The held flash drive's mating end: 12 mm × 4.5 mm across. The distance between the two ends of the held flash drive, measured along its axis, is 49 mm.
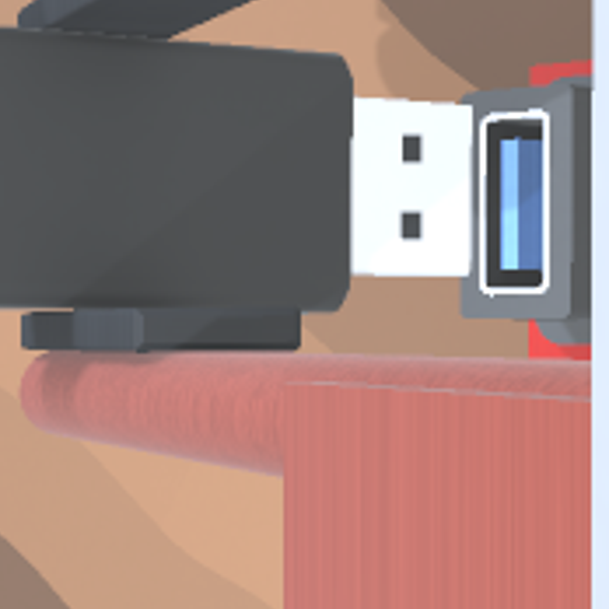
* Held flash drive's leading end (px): (450, 192)
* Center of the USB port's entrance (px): (514, 203)
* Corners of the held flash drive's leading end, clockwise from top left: (430, 110), (474, 104), (472, 275), (427, 277)
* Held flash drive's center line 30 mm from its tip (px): (103, 174)
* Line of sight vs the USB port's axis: 33 deg
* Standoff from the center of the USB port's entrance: 8.9 mm
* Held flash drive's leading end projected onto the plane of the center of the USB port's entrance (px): (522, 196)
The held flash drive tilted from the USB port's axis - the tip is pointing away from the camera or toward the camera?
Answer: Toward
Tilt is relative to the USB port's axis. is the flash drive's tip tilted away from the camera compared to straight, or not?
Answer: no
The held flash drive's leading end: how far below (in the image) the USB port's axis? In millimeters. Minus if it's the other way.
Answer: -0.6
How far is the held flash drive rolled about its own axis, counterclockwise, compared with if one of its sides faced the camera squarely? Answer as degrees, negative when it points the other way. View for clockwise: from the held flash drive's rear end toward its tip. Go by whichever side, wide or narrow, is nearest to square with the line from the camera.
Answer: 5
